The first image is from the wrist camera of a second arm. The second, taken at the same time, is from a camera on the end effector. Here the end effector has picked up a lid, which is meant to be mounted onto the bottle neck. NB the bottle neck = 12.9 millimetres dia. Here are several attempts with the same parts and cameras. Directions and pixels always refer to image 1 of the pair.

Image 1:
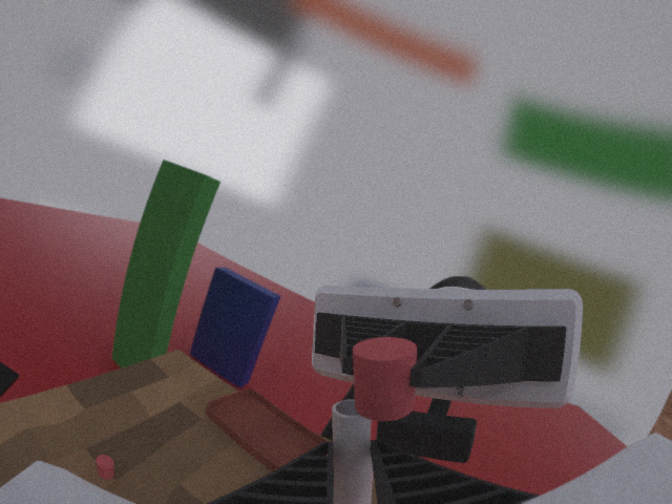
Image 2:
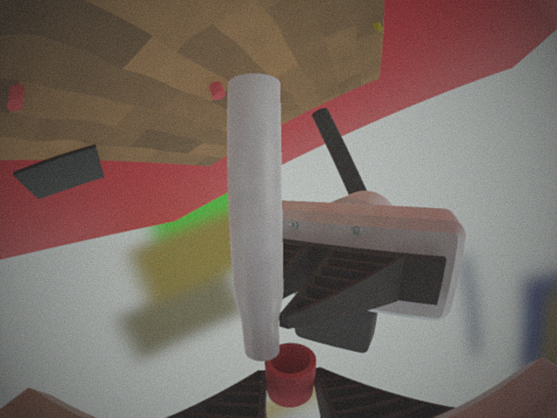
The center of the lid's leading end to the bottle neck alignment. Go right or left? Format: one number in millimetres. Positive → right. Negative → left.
-10.6
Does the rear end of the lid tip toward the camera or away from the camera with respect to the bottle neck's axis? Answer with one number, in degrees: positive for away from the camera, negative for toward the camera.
-4
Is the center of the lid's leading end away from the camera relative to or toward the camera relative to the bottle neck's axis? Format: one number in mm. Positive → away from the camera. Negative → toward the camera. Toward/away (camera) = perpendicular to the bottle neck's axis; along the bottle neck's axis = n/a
-2.0
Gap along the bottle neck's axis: 2.1 mm

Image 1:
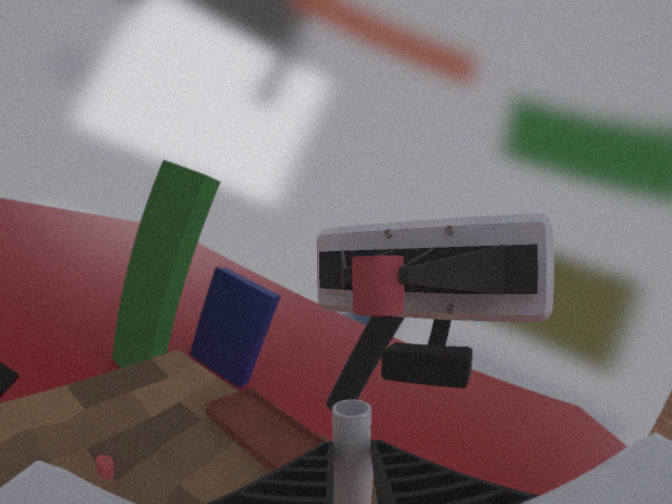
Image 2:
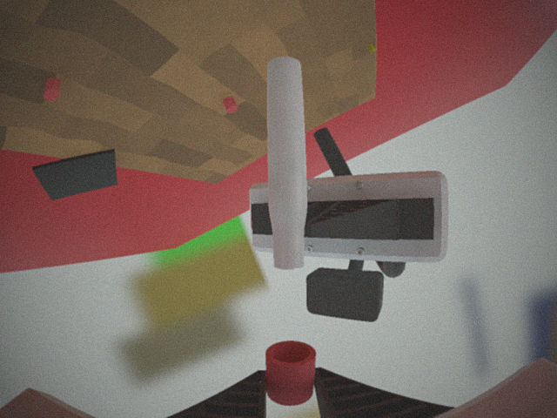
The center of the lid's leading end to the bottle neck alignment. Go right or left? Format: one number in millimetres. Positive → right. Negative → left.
-8.9
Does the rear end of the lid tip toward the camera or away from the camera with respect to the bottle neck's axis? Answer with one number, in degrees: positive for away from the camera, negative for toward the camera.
2
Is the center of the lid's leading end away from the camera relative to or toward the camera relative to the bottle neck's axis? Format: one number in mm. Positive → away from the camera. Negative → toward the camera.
18.8
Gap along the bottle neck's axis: 29.2 mm
